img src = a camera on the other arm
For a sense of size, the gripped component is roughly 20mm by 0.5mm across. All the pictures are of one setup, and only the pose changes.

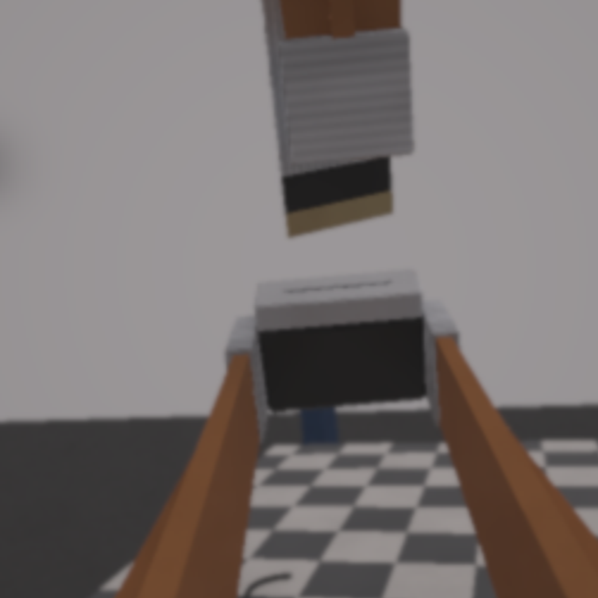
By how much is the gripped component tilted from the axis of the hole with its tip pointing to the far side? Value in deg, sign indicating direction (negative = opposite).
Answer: -3
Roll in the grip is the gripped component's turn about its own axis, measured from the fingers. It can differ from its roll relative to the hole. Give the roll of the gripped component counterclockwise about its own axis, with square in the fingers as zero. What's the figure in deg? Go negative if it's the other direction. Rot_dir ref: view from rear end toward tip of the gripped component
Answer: +27
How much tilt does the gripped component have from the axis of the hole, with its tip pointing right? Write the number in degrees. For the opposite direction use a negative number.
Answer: 0
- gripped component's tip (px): (342, 225)
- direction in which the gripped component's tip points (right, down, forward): [0.09, 0.94, 0.33]

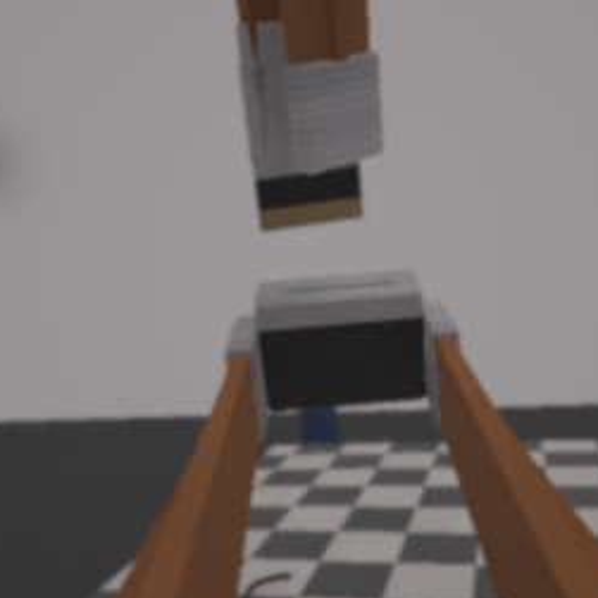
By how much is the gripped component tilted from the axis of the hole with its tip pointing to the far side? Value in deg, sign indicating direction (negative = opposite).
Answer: -3
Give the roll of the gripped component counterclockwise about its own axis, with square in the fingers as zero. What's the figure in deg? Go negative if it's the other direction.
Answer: -29
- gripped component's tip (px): (312, 224)
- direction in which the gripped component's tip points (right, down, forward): [0.09, 0.94, 0.32]

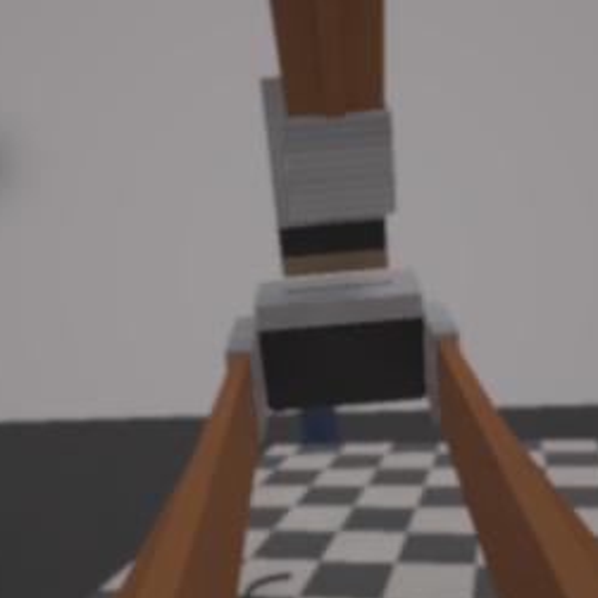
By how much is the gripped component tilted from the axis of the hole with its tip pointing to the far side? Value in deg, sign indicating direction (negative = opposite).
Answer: 0
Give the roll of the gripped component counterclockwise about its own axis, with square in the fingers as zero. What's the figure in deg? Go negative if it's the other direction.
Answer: 0
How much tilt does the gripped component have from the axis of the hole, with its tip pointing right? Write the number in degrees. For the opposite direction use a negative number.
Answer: 0
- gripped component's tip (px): (335, 272)
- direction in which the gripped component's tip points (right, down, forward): [0.09, 0.92, 0.37]

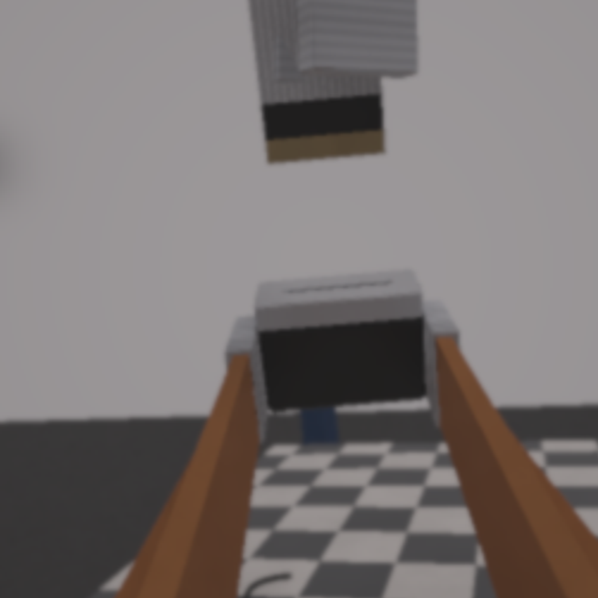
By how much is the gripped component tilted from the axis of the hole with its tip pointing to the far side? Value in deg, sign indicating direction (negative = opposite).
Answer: 0
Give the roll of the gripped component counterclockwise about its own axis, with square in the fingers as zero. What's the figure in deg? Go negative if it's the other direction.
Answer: -27
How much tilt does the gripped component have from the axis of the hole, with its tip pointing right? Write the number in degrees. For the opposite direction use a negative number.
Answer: 0
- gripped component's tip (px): (326, 158)
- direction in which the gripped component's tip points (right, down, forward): [0.09, 0.92, 0.37]

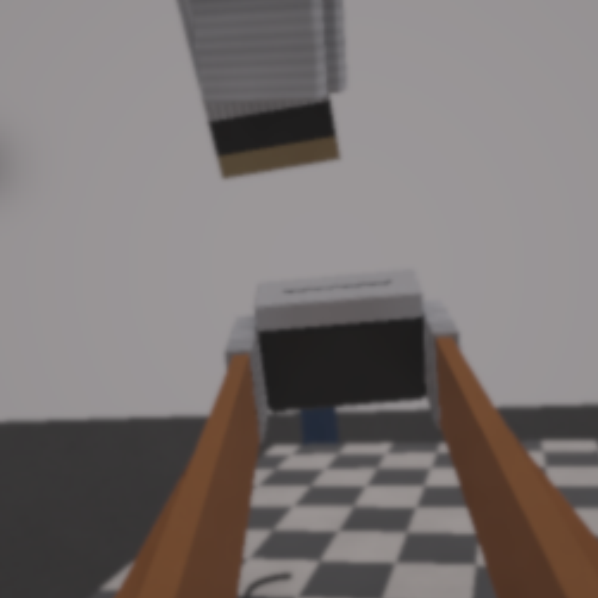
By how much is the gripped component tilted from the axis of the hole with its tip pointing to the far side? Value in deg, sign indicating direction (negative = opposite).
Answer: +7
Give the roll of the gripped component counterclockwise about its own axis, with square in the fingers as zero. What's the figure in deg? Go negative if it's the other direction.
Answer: +18
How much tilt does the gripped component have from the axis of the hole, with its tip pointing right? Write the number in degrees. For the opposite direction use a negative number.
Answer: +5
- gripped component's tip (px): (281, 168)
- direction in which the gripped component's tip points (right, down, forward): [0.17, 0.86, 0.49]

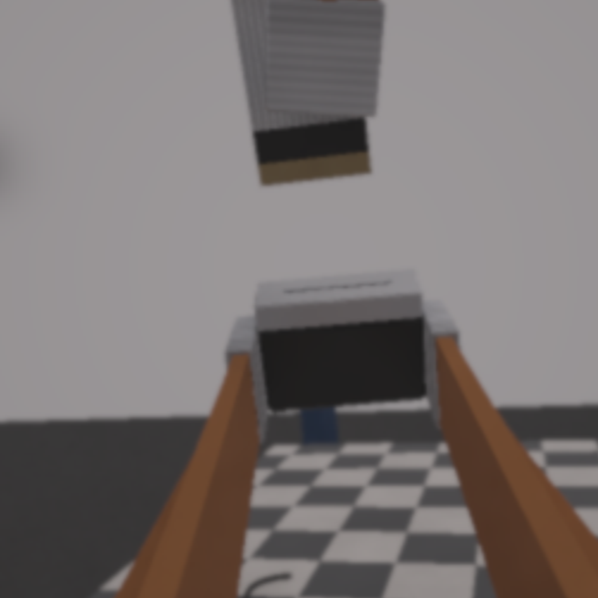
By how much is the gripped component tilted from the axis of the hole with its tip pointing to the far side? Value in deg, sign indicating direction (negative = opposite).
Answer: 0
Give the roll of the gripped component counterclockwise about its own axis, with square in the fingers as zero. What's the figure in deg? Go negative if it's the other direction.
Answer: -1
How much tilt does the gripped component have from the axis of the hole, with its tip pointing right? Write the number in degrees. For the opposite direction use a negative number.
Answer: +2
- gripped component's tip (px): (316, 179)
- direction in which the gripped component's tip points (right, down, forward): [0.12, 0.92, 0.38]

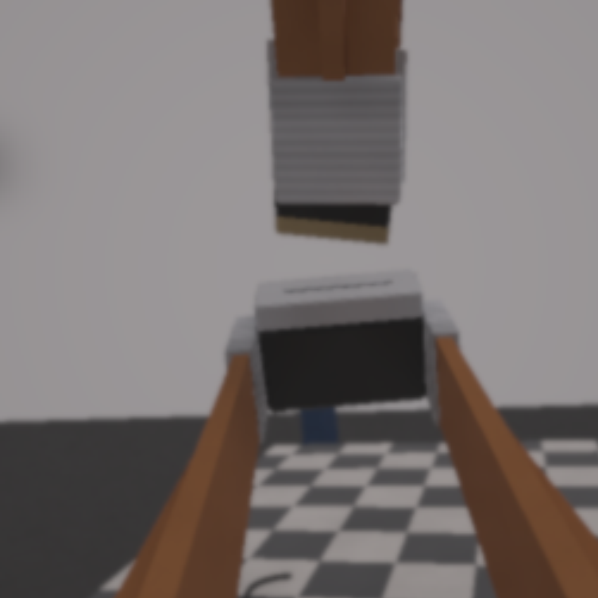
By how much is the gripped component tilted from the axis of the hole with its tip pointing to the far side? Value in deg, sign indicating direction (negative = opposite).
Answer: +23
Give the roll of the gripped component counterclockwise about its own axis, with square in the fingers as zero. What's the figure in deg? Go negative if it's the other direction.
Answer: +2
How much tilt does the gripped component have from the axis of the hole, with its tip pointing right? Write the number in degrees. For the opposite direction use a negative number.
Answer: -5
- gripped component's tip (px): (331, 238)
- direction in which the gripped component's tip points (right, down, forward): [-0.01, 0.71, 0.71]
